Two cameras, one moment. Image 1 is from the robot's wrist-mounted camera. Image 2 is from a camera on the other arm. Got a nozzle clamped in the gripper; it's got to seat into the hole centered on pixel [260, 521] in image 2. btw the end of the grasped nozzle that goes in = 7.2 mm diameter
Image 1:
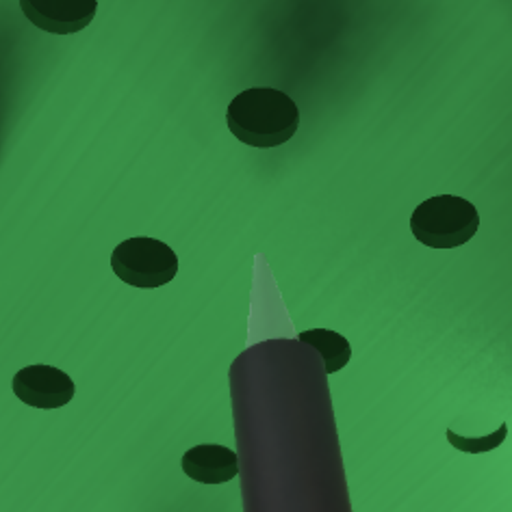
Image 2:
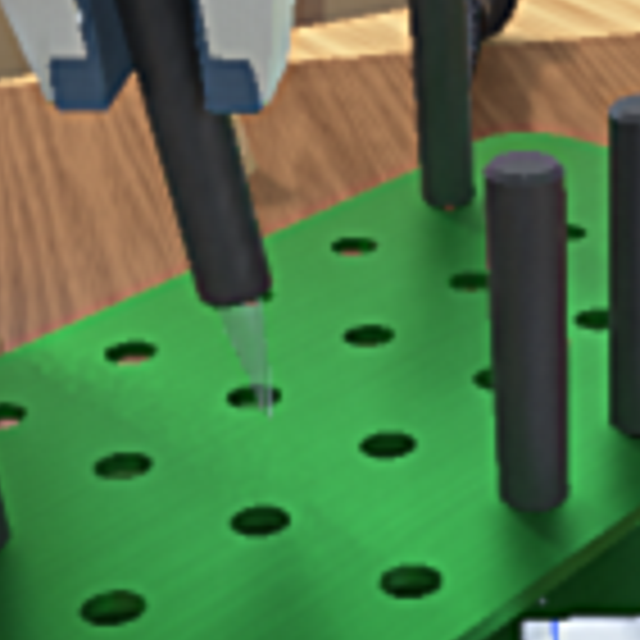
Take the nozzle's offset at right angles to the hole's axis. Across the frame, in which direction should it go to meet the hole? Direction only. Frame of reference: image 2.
left
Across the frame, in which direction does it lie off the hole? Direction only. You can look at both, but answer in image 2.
right
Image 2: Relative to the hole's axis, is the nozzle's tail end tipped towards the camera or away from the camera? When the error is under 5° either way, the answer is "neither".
Away
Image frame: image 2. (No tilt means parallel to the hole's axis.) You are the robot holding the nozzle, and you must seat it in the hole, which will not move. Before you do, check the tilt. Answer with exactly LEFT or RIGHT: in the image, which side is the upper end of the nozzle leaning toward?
LEFT
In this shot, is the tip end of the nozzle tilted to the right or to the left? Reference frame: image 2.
It's tilted to the right.
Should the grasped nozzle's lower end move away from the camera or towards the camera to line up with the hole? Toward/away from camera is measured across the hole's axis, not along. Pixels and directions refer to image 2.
Towards
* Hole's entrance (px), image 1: (262, 117)
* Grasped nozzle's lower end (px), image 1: (259, 256)
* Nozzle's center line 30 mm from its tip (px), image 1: (288, 452)
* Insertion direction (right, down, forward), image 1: [0.00, -0.56, 0.83]
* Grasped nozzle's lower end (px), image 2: (269, 415)
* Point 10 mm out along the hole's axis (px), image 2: (250, 458)
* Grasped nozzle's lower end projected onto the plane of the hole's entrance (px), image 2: (277, 472)
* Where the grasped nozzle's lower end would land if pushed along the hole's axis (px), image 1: (262, 211)
